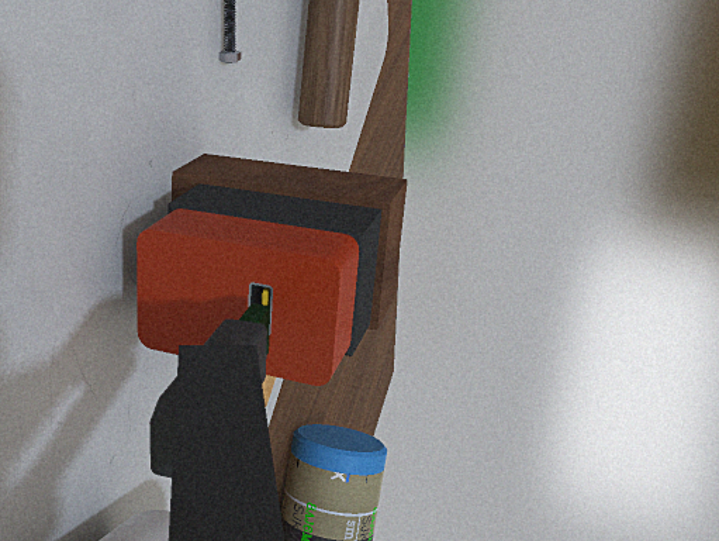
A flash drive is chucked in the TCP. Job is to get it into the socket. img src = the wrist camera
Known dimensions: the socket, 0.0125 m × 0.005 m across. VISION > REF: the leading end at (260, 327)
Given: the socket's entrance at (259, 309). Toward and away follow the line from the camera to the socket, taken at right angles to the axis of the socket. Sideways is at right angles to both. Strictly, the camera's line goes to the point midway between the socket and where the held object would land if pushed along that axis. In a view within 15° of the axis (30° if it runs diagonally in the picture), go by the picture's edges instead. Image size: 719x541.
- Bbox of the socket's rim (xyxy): [249, 284, 271, 335]
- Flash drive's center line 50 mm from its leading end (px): (180, 438)
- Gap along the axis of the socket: 9.3 mm
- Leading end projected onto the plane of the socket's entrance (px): (273, 312)
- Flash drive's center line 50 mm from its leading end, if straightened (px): (167, 439)
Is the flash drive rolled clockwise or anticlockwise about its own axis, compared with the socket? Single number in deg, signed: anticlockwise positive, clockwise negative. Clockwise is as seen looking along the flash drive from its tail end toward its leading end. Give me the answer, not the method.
+1.6
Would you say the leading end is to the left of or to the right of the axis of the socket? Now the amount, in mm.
Right, 2.9 mm
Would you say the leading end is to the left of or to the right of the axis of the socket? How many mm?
Right, 2.9 mm
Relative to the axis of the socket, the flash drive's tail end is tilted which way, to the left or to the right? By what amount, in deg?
Right, 1.8°
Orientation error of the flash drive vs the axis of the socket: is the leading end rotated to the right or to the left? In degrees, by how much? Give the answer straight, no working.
Left, 1.8°
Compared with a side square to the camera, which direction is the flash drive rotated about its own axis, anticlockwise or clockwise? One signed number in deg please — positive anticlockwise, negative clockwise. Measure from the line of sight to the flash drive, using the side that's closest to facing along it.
+30.9
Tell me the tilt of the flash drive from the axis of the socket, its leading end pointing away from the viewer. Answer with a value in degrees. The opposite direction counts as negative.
+2.4
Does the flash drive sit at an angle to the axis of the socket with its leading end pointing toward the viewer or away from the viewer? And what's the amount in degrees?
Away, 2.4°
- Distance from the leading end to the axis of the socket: 3.4 mm
